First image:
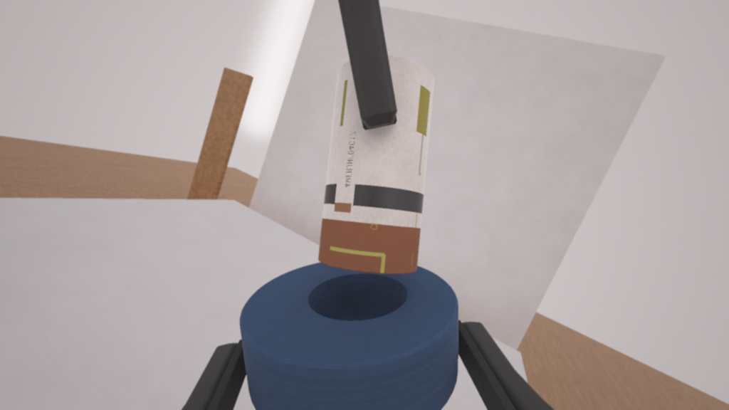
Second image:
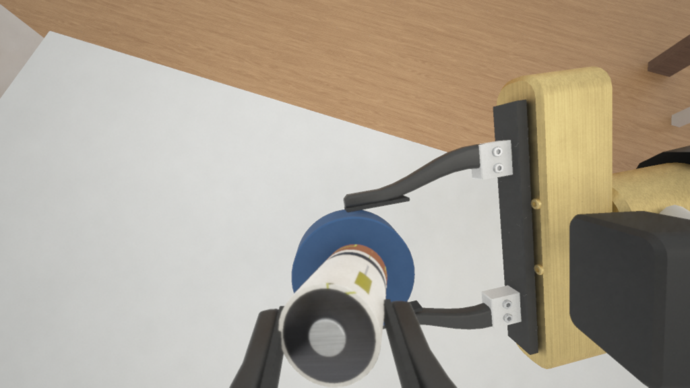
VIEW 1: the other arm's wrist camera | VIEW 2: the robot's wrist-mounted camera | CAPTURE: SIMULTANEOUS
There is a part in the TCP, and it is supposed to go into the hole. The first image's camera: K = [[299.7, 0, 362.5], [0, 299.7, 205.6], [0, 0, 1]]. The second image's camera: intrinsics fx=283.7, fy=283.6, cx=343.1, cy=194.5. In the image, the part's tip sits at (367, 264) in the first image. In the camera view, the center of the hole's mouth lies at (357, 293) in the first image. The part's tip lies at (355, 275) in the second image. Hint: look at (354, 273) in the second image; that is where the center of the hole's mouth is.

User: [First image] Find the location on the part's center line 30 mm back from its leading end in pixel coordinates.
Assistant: (378, 152)
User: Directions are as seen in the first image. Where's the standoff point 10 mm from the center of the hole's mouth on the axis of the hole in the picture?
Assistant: (355, 258)
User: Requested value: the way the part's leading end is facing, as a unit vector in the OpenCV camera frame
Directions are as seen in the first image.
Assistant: [-0.10, 0.99, -0.04]
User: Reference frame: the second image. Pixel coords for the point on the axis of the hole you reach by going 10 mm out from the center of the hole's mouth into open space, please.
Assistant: (356, 283)
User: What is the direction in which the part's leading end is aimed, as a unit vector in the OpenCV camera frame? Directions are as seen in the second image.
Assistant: [0.18, -0.02, 0.98]
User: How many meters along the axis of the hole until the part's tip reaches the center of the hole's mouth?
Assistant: 0.008 m
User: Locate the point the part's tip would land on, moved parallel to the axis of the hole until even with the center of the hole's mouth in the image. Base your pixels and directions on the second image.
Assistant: (354, 267)
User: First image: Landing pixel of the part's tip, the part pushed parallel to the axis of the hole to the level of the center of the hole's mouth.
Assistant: (368, 293)
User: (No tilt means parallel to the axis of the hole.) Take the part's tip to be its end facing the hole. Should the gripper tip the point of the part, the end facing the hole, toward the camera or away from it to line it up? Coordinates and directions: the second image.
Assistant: Toward the camera
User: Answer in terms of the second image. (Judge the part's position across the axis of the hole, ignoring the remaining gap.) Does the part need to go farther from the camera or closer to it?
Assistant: Farther from the camera, by 3 mm.
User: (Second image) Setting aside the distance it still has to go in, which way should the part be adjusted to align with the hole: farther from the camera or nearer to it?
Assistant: Farther
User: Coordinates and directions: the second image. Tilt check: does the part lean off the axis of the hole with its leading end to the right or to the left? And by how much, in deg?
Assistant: right, 11.4°
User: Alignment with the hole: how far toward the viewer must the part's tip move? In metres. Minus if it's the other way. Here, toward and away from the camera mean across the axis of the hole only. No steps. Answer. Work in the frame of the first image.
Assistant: 0.000
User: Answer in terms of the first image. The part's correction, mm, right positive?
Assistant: -3 mm
